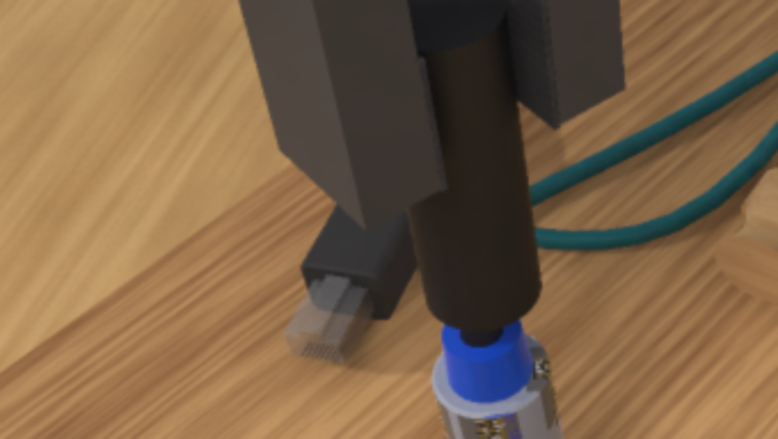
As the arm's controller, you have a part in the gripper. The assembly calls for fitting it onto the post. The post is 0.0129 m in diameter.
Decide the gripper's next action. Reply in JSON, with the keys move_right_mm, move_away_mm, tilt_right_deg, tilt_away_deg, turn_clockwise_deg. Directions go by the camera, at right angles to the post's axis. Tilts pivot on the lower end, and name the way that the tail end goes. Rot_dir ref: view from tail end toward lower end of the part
{"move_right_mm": -1.6, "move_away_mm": 3.0, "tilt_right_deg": -2, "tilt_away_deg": -2, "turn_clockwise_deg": 0}

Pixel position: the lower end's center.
[483, 290]

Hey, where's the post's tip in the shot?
[475, 304]

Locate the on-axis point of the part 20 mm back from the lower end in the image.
[466, 186]

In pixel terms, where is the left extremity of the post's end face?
[461, 307]

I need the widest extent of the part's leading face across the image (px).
118 px

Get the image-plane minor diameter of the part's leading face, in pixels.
82 px

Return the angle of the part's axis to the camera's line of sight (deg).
44.4 degrees

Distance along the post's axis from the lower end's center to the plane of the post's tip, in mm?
6 mm

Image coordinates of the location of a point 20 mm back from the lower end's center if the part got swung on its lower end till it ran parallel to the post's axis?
[461, 190]

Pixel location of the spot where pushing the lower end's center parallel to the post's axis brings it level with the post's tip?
[489, 316]
